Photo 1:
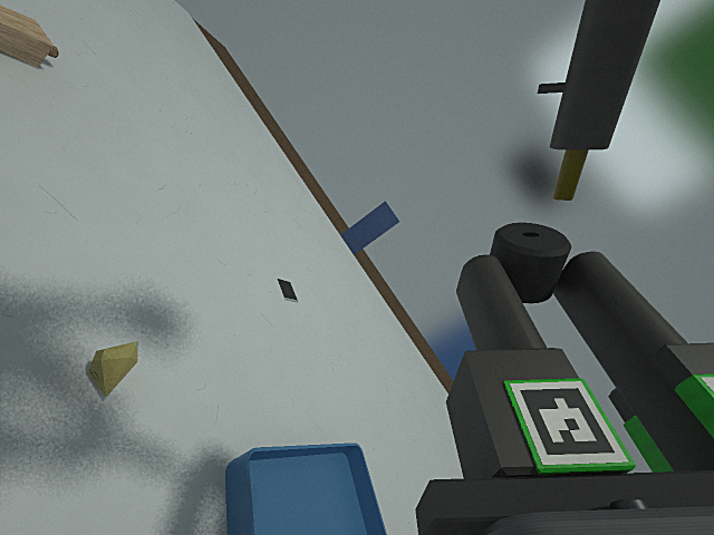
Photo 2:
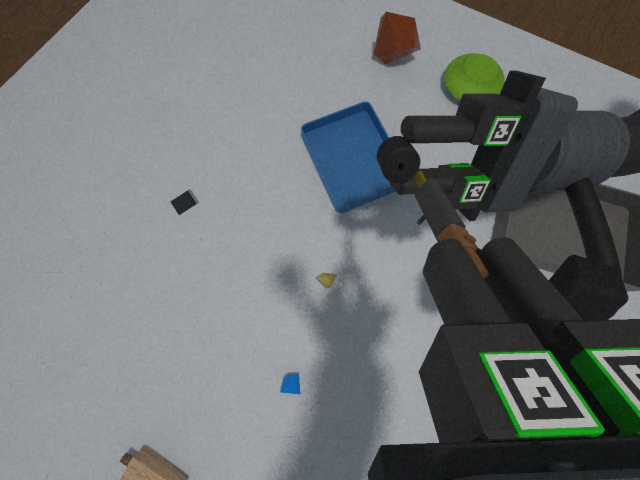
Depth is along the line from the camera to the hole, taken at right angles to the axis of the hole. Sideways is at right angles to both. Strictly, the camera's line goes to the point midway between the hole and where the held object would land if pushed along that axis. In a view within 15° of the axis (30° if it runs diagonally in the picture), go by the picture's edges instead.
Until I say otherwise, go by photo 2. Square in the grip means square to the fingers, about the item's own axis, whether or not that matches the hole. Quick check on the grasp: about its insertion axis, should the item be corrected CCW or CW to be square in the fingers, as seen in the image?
CCW
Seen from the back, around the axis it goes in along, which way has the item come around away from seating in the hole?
Clockwise
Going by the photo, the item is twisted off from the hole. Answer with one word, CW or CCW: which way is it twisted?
CW
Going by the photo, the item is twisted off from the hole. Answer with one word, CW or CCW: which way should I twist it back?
CCW
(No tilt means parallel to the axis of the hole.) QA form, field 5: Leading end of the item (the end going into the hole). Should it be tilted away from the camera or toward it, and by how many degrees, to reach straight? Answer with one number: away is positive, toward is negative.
4°
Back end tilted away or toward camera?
away
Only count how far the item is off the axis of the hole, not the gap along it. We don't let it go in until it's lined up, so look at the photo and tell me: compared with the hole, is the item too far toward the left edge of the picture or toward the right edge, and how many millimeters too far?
Toward the right edge, 5.9 mm
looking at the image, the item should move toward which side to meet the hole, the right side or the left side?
the left side
